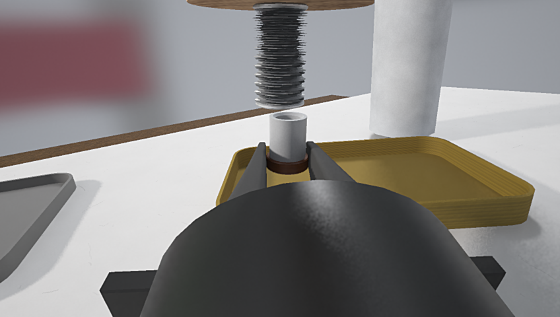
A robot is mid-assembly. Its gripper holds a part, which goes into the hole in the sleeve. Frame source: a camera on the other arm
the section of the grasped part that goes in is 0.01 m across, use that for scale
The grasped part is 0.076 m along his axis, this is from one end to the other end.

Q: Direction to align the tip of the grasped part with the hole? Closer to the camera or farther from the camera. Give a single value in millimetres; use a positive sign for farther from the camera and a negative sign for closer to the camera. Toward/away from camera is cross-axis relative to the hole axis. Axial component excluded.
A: 65.6

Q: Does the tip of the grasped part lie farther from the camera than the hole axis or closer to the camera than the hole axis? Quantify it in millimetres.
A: closer, 65.6 mm

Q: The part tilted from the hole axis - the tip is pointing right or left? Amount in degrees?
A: right, 0.1 degrees
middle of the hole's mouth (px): x=288, y=115
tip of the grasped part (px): x=279, y=104
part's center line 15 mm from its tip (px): x=280, y=20
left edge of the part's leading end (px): x=255, y=103
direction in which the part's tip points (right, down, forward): [-0.01, 0.92, 0.39]
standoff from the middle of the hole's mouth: 18.7 mm
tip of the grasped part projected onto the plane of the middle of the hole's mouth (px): x=279, y=187
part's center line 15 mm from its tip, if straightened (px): x=280, y=20
